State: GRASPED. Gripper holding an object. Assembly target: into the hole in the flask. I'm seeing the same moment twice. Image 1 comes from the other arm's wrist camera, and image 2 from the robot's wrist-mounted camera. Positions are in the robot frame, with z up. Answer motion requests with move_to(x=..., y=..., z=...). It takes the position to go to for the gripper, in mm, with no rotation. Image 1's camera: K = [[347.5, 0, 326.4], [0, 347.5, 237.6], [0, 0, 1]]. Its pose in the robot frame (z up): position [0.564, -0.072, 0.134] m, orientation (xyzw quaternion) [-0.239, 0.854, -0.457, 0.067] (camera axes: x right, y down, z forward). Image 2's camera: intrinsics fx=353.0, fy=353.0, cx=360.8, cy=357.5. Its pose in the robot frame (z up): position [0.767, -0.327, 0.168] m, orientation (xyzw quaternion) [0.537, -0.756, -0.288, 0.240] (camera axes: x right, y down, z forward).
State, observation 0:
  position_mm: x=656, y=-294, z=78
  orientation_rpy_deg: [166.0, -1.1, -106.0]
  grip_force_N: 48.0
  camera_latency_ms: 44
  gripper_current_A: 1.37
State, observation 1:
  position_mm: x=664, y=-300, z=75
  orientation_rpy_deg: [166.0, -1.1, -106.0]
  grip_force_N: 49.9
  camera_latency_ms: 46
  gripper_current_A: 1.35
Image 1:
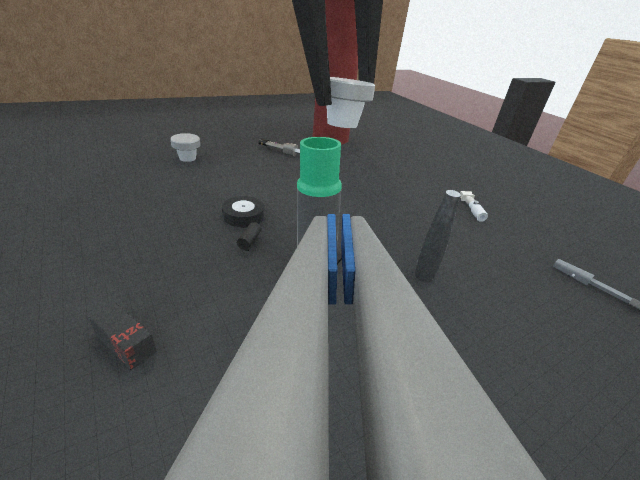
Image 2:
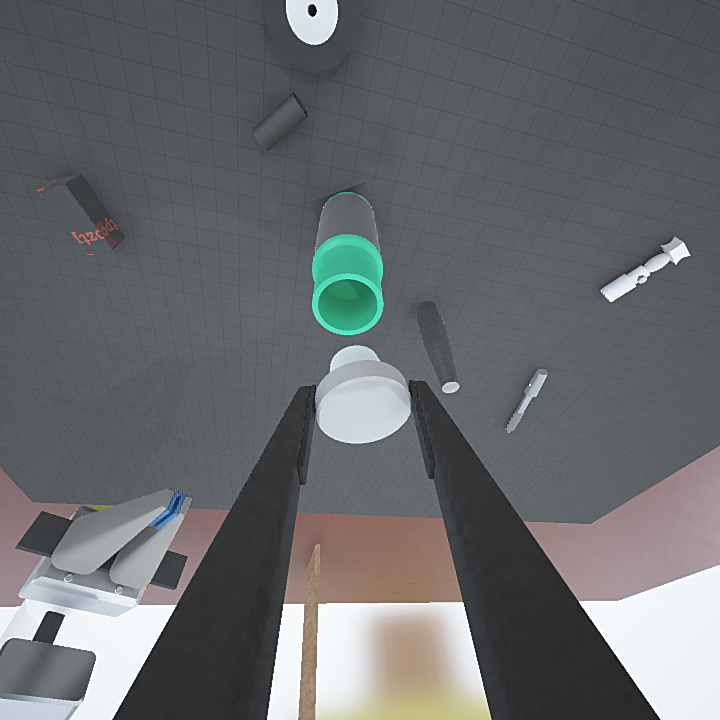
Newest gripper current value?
1.35 A
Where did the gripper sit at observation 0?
x=656, y=-294, z=78
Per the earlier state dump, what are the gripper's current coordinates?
x=664, y=-300, z=75
